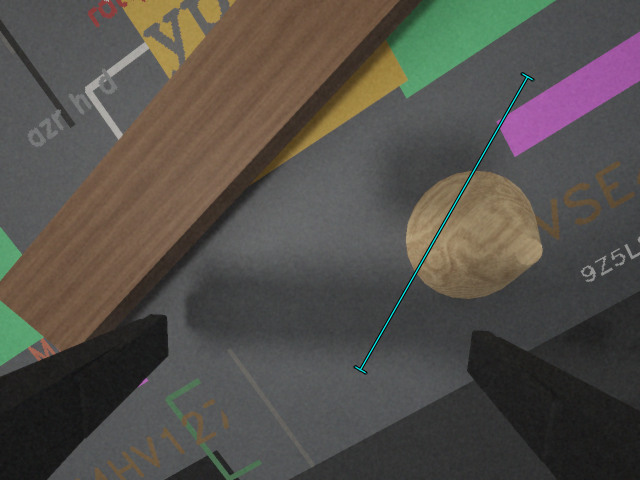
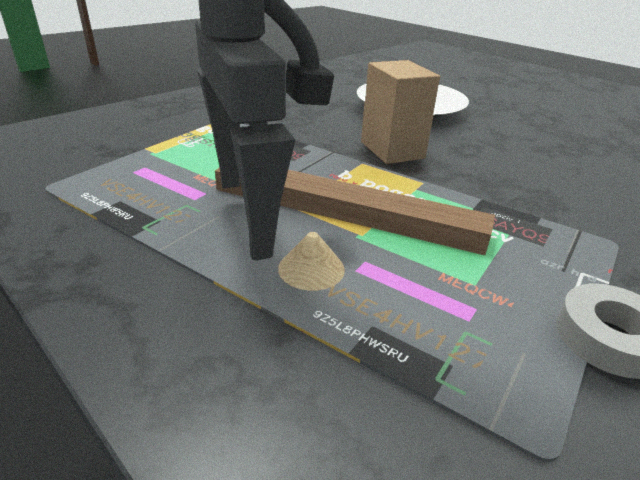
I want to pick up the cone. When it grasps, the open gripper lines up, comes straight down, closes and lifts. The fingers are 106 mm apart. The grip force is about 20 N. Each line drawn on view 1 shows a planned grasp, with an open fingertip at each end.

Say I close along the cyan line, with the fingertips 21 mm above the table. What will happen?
The fingers miss it, and close on air.
